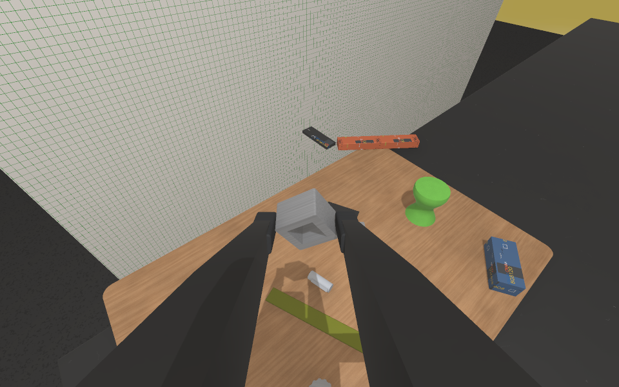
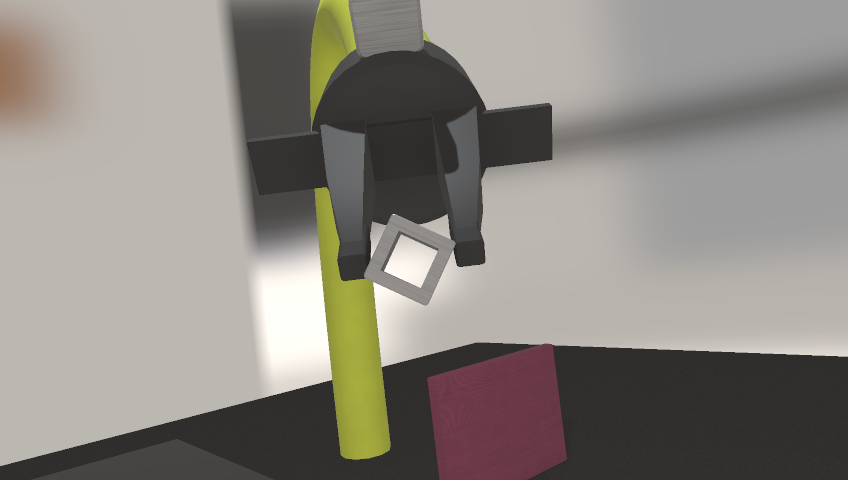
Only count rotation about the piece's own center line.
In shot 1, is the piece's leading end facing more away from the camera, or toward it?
Away
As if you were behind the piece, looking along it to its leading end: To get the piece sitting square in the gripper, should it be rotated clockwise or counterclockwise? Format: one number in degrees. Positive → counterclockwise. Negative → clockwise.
-32
